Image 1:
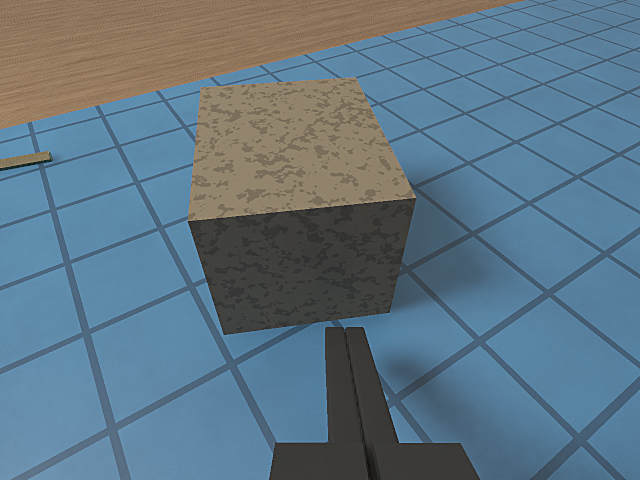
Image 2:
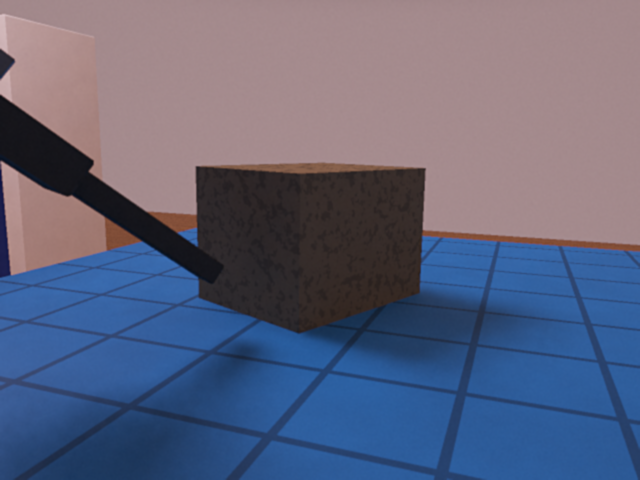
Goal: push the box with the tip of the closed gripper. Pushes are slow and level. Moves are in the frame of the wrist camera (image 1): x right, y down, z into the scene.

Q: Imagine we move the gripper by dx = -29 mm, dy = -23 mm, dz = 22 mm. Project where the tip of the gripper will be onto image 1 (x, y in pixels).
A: [273, 271]

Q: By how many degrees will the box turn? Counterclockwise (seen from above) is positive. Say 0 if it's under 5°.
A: -11

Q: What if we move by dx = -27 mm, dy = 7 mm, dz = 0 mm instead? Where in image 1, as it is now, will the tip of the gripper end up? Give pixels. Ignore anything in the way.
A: [272, 357]

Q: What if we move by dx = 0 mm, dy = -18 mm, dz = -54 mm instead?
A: [358, 318]

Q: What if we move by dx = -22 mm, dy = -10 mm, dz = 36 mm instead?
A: [291, 298]

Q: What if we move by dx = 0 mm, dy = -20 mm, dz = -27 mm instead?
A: [349, 297]

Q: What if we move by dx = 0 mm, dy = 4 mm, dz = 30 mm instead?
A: [340, 331]
